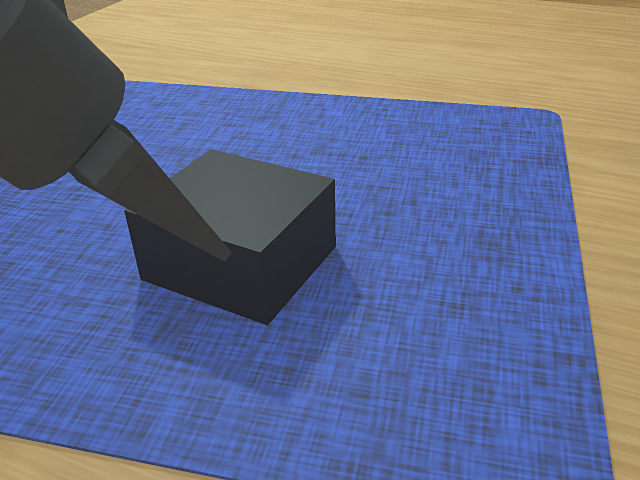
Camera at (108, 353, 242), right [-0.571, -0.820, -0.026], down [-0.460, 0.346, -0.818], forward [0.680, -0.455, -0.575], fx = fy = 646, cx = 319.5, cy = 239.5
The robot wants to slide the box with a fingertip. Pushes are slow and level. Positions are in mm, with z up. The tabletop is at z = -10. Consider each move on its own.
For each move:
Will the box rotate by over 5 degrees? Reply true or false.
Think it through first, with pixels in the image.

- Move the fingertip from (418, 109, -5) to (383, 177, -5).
Center of mass: (236, 229)
Path: (361, 204) to (309, 262)
Looking along the push, its line passes 44 mm left of the center of mass.
Pushing on the left turns it clockwise.
Answer: true

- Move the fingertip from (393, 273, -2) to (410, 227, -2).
Center of mass: (236, 229)
Path: (162, 310) to (219, 267)
The line of the push goes through the center of mass.
That leaves almost no lever to turn it.
Answer: false
